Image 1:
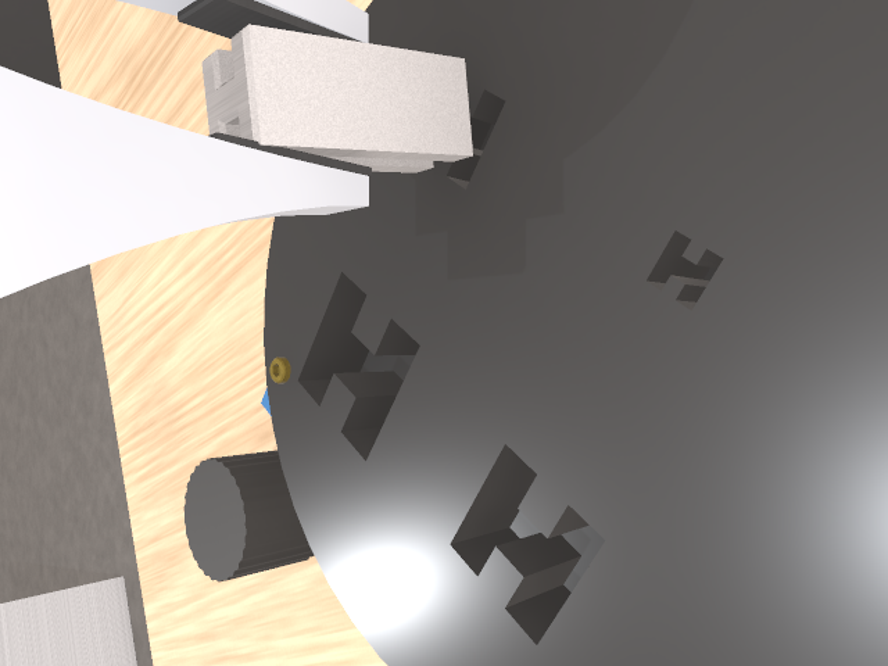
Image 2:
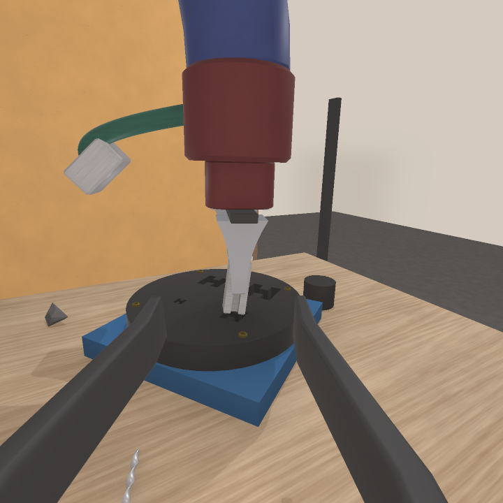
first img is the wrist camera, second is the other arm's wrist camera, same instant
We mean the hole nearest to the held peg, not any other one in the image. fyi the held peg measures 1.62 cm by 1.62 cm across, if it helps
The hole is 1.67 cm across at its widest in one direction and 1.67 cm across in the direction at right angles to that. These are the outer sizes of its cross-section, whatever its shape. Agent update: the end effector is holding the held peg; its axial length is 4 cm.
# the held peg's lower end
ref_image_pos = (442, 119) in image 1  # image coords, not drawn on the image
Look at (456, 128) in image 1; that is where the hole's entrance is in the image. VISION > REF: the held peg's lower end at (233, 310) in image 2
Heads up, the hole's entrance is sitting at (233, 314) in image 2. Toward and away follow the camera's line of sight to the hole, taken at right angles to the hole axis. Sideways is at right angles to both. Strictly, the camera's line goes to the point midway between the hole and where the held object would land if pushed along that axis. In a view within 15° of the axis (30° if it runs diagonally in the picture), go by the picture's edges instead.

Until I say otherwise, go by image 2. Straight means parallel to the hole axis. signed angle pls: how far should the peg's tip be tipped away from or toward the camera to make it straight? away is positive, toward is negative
+7°

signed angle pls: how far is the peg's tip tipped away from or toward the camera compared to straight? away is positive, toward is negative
-7°

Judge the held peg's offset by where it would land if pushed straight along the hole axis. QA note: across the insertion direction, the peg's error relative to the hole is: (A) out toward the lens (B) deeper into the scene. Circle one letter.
A

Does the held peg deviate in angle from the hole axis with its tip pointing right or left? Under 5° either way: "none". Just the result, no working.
left

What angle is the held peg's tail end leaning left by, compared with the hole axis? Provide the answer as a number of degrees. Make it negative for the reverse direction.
-7

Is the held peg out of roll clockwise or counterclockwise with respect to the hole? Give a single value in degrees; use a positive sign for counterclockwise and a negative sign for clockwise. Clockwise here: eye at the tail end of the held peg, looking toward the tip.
34

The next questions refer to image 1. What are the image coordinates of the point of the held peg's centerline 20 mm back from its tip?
(345, 110)

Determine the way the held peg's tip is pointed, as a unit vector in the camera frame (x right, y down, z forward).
[0.78, -0.11, 0.62]

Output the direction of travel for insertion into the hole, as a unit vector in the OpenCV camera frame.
[0.69, 0.01, 0.73]

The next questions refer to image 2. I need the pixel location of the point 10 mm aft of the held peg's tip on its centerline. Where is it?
(234, 298)

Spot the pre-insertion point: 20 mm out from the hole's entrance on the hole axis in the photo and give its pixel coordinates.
(233, 291)

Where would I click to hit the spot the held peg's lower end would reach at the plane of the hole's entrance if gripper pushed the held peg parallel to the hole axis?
(233, 315)

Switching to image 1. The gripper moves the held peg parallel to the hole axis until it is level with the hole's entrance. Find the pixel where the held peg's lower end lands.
(458, 124)

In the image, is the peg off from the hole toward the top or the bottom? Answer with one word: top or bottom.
top

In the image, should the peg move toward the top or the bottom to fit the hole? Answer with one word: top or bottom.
bottom

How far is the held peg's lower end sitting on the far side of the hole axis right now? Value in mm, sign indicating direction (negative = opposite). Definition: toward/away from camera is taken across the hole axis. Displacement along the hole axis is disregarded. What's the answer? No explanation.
-0.2
